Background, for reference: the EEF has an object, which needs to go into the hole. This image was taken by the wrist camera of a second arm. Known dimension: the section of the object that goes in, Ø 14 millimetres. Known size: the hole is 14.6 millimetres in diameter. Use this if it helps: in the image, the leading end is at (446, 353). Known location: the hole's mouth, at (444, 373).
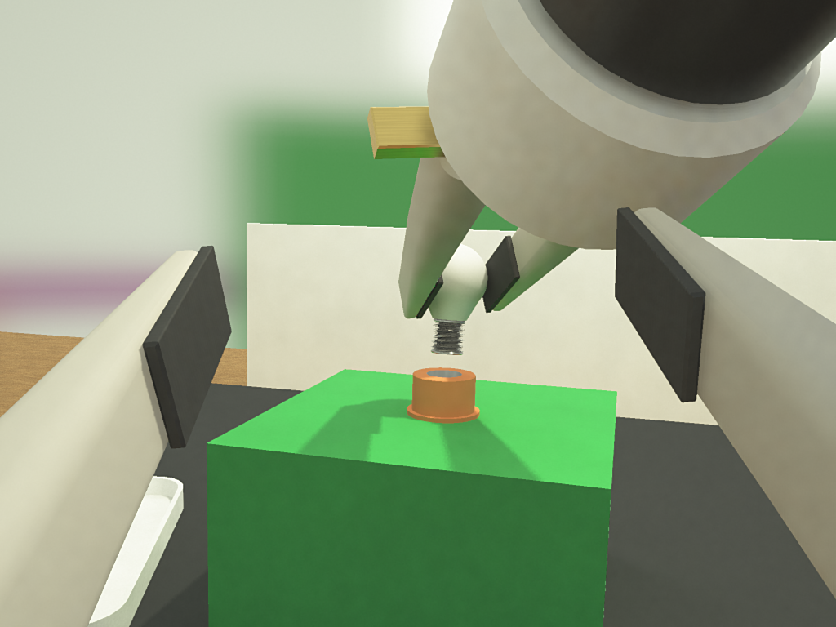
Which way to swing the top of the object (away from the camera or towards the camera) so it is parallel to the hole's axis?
towards
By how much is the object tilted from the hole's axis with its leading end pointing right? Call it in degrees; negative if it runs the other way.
-3
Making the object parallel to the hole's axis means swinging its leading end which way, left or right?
right
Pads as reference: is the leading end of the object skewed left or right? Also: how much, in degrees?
9° left
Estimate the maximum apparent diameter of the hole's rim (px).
35
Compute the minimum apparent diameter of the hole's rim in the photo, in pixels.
7
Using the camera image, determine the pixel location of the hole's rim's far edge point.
(444, 370)
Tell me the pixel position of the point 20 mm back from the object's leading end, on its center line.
(450, 305)
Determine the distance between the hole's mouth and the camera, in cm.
32.0 cm
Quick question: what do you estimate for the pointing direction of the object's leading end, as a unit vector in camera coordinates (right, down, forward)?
[-0.08, 1.00, 0.02]
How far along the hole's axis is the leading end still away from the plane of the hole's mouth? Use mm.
8.3 mm
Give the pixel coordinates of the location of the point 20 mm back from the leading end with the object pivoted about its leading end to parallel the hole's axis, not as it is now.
(448, 305)
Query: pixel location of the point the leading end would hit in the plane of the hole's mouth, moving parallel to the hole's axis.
(446, 373)
